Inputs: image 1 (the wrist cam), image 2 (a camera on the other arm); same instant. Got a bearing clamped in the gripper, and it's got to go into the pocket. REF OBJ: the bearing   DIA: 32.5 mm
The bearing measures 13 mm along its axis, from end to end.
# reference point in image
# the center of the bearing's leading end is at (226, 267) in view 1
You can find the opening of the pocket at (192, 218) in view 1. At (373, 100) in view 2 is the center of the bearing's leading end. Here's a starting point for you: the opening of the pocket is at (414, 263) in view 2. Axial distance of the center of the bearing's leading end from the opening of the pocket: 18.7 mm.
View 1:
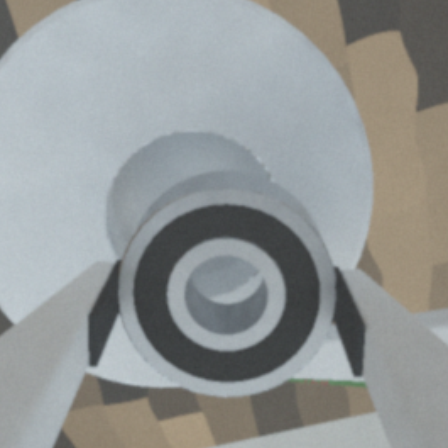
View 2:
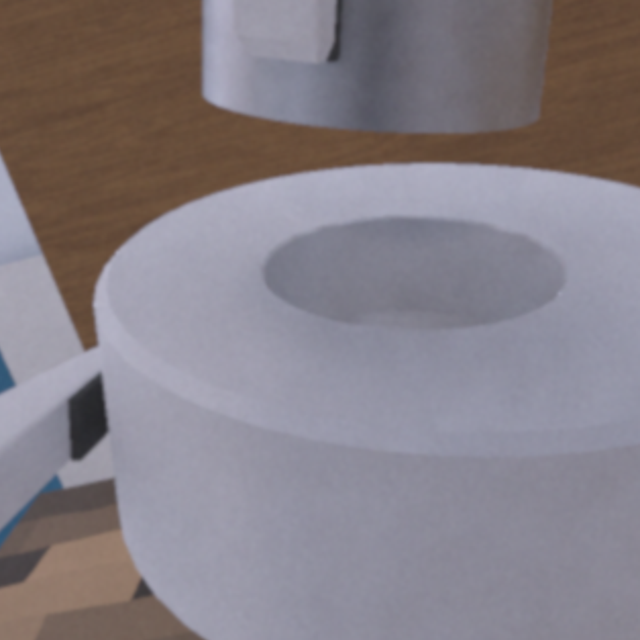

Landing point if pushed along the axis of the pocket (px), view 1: (221, 233)
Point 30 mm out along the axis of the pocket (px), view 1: (194, 275)
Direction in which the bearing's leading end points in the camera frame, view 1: [0.06, -0.21, 0.98]
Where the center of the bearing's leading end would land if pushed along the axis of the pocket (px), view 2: (373, 278)
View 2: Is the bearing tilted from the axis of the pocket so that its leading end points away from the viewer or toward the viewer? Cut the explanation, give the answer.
Toward
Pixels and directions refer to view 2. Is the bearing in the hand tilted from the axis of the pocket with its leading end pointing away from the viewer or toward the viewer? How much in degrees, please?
Toward, 3 degrees
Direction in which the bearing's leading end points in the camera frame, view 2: [-0.07, 0.95, 0.30]
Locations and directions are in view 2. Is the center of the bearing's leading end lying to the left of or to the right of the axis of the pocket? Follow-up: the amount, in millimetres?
Left, 4.5 mm
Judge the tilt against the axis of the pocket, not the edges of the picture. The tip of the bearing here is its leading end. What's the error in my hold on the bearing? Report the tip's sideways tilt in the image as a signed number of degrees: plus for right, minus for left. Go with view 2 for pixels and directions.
-3°
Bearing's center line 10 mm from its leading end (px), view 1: (226, 288)
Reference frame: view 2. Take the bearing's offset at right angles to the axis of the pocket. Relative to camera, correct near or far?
Far
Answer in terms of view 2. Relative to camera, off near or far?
Near
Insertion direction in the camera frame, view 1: [0.00, -0.25, 0.97]
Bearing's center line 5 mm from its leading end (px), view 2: (376, 48)
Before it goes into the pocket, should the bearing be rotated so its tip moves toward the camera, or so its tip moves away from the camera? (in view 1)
It should be rotated so its tip moves toward the camera.
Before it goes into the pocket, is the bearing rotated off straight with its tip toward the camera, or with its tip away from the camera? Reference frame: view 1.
It's rotated with its tip away from the camera.
